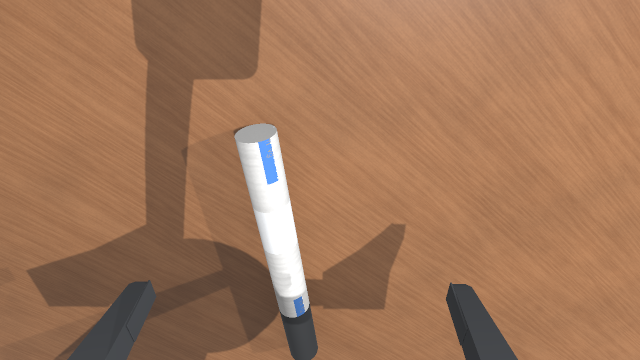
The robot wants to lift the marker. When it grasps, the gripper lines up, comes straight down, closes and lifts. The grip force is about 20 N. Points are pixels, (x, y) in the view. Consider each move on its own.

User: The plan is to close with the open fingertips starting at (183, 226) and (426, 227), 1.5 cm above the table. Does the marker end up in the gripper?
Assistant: No.

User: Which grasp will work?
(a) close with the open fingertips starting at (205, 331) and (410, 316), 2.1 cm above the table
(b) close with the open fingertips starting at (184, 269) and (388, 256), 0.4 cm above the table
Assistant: (b)

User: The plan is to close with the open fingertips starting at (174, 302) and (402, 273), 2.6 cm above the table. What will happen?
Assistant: The fingers miss it, and close on air.

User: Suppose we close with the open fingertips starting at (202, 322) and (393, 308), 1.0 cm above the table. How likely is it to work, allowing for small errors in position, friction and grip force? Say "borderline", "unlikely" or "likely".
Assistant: borderline
